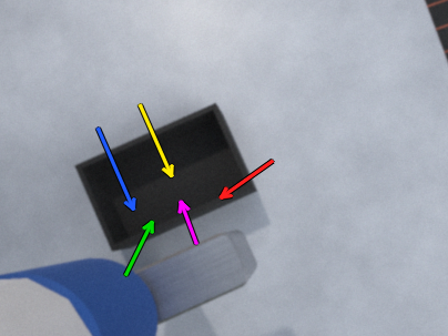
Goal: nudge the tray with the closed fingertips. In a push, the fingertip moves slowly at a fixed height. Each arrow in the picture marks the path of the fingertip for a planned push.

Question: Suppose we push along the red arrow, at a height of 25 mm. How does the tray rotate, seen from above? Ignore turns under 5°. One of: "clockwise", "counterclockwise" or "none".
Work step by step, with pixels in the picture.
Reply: The push goes from (272, 161) to (221, 197).
In the picture, it goes mostly left.
The center of mass is at (172, 179). Projected to the push's height, it's at (168, 178).
The push's line passes below the center of mass.
Pushing left, below the center of mass, turns it clockwise.
Answer: clockwise
